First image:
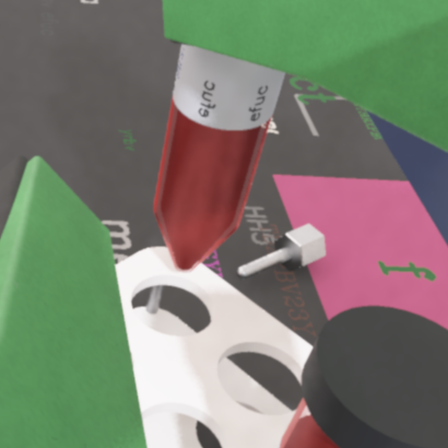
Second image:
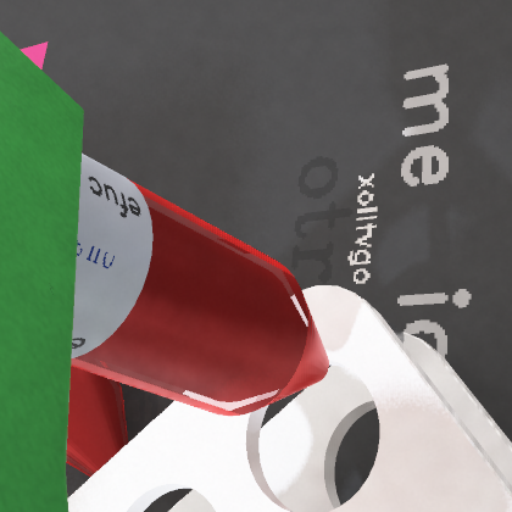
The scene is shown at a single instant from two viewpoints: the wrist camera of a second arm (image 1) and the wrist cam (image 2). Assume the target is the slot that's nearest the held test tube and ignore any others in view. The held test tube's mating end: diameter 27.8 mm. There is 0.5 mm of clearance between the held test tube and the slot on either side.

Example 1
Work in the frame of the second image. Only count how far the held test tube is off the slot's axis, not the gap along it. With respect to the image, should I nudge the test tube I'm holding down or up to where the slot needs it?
down

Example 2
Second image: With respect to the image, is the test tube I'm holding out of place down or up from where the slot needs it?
up

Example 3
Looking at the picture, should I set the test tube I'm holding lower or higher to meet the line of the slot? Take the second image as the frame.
lower

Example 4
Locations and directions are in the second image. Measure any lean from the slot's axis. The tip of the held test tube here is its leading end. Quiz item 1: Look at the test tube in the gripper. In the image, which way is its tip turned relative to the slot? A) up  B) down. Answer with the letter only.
A

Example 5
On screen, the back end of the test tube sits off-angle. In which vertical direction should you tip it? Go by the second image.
Up

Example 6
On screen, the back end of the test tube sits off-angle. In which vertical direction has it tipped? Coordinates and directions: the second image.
Down
